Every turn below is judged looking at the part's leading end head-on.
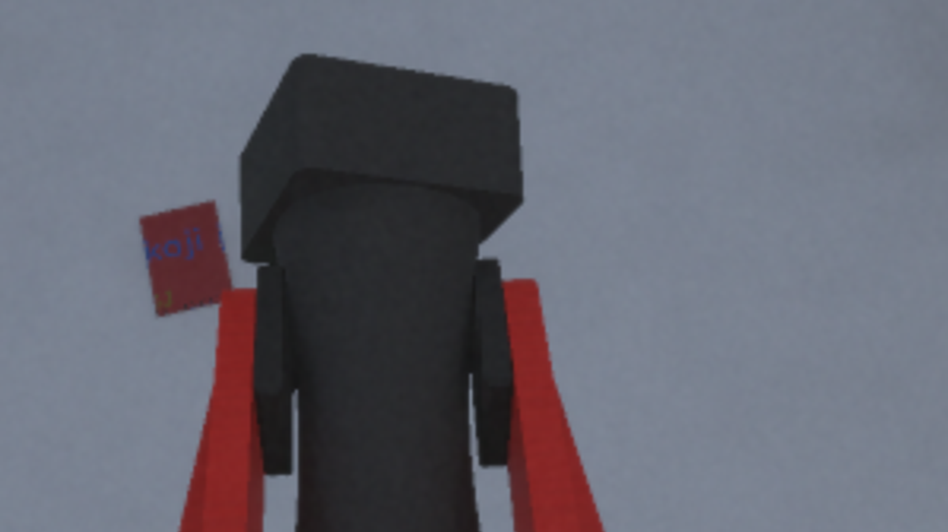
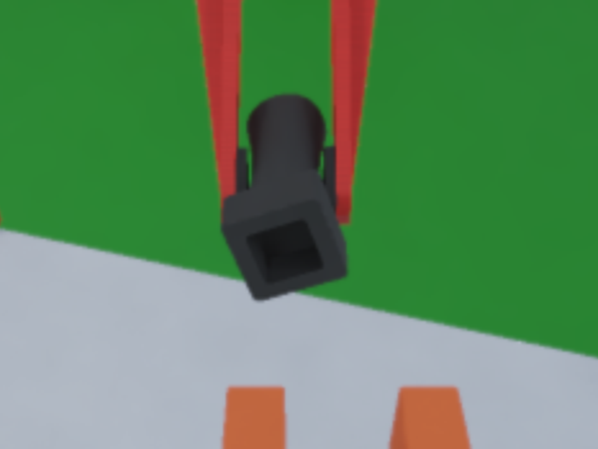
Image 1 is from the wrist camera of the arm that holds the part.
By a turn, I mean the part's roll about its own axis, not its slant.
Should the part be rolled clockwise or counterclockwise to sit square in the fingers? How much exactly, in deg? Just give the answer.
19.6° clockwise
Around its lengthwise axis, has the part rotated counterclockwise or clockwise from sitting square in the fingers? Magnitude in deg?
19.6° counterclockwise
